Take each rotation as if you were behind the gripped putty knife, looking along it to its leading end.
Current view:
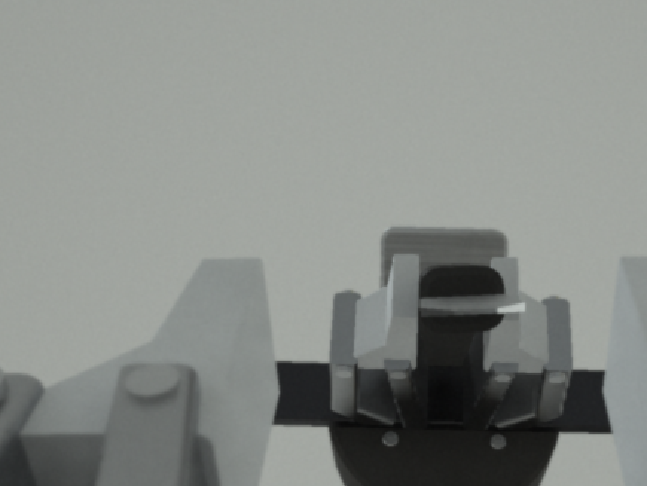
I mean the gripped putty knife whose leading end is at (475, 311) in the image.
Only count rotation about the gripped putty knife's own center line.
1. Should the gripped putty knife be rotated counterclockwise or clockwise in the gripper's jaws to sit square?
counterclockwise
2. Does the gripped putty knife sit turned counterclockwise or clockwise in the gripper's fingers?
clockwise
